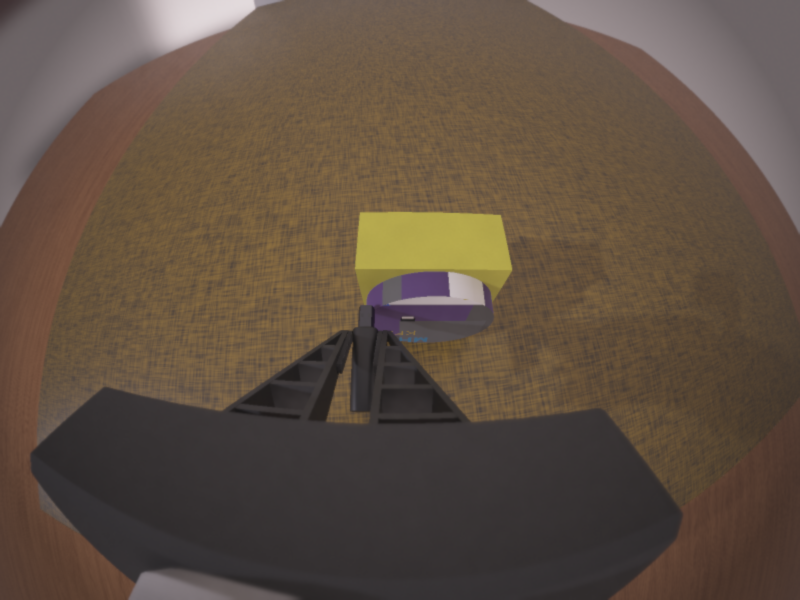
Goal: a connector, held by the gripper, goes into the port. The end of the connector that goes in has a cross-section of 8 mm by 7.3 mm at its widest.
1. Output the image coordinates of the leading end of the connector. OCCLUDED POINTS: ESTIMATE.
[366, 307]
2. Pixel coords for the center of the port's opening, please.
[407, 318]
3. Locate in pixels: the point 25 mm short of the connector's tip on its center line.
[364, 355]
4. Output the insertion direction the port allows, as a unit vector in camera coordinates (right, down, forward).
[0.00, -0.91, 0.42]
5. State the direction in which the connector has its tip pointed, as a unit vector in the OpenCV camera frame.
[0.00, -0.91, 0.42]
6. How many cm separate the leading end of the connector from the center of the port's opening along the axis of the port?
0.02 cm
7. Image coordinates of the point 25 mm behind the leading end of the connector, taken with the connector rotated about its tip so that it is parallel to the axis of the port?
[364, 355]
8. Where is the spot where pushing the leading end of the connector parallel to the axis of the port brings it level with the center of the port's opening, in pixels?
[366, 307]
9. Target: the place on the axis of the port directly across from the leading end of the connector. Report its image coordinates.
[407, 319]
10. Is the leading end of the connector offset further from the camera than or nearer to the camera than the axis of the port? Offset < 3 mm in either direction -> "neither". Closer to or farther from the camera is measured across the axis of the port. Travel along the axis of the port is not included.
nearer
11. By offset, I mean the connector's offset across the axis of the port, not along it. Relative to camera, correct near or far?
Far
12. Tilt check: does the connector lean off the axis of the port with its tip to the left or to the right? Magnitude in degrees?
0°
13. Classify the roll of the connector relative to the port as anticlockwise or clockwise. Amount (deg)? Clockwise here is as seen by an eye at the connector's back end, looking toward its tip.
Can't tell exactly from this view: probably between 10° clockwise and 20° anticlockwise. I'd look again from closer, or from another side.
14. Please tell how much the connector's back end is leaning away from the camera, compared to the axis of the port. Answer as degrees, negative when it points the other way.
0
